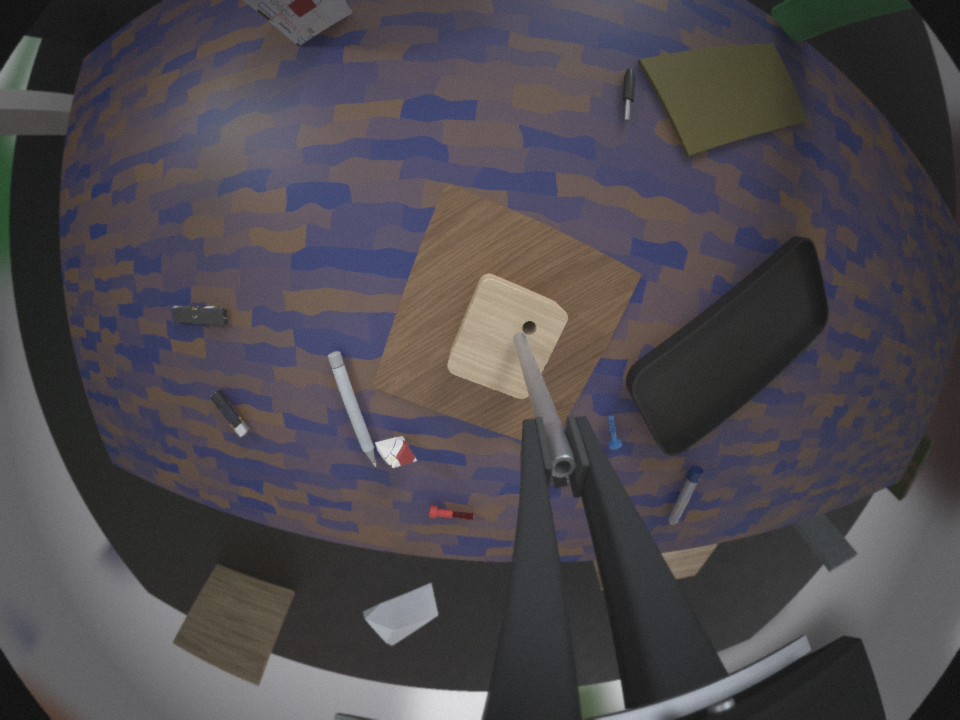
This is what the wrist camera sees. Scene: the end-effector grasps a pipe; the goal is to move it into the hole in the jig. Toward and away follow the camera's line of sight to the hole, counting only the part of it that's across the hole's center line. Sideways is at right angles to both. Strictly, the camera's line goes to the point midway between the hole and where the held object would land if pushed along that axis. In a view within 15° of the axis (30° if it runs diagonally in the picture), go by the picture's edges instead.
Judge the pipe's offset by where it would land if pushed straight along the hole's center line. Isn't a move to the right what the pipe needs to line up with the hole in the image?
Yes
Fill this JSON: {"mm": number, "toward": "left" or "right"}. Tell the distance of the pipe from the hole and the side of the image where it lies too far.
{"mm": 8.7, "toward": "left"}
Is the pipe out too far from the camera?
Yes
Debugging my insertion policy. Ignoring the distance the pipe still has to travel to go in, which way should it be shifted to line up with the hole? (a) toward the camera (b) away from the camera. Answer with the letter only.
a
